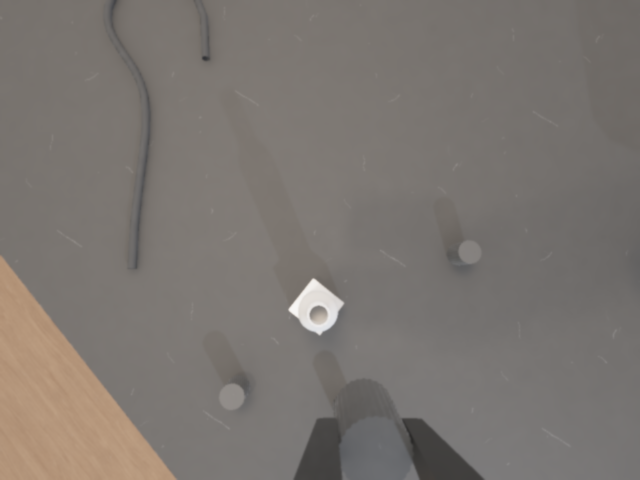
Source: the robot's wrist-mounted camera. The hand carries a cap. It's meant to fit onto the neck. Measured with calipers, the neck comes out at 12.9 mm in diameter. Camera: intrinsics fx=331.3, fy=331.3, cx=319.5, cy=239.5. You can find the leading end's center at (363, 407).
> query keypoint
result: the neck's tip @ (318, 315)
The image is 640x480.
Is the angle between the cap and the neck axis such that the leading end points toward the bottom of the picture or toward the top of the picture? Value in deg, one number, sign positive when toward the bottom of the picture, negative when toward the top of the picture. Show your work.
Leading end at (363, 407)
20 mm back along its center line: (374, 447)
If it were straight, that would be at (376, 437)
The difference has a component of 10.4 px toward the bottom of the picture
At about 4.35 px/mm, that's 10.4 / 4.35 = 2.4 mm
Its back end leans asin(2.4 / 20) = 7° that way, so its leading end points toward the top of the picture
Answer: -7

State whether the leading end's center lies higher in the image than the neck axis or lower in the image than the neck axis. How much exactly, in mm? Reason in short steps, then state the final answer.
Leading end at (363, 407), neck at (318, 315)
Gap along the axis ≈ 76.2 mm
Pushed straight on, it lands at (341, 354)
Its miss has a component of 40.0 px toward the bottom of the picture
Scale that way ≈ 1.91 px/mm
Offset = 40.0 / 1.91 = 20.9 mm
Answer: 20.9 mm lower
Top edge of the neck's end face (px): (318, 303)
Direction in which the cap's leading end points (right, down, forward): [0.00, 0.01, 1.00]
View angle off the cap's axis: 27 degrees
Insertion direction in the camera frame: [-0.03, 0.13, 0.99]
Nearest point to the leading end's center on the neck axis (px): (324, 337)
